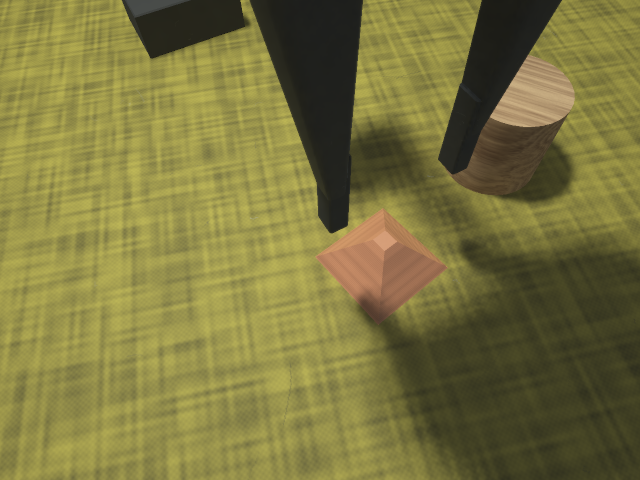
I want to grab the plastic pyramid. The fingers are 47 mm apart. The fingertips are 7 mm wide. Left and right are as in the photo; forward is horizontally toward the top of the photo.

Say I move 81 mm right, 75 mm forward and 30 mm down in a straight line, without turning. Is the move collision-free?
No
